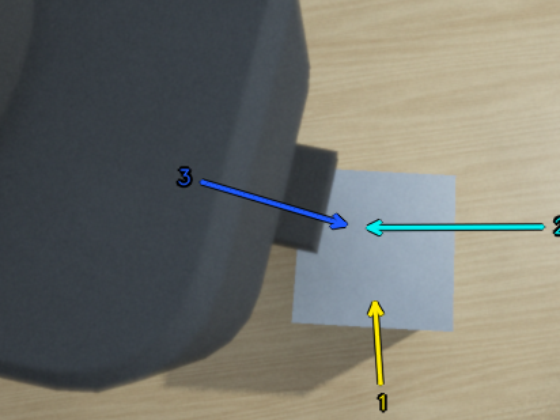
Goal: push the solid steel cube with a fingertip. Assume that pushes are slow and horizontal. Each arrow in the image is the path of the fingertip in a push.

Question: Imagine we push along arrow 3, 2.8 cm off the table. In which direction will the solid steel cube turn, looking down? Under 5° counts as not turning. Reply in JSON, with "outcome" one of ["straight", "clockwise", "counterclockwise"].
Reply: {"outcome": "clockwise"}
